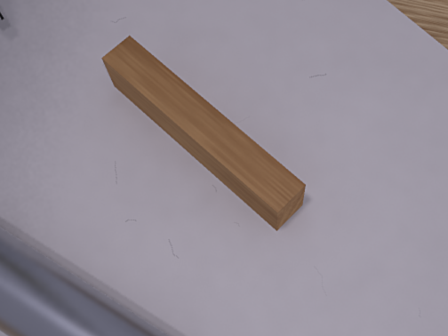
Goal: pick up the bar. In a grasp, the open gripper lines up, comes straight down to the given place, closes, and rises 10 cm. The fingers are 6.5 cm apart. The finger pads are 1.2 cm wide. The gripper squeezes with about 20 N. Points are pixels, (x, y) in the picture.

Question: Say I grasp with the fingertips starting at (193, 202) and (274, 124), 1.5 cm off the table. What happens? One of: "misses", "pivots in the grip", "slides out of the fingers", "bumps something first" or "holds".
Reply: holds
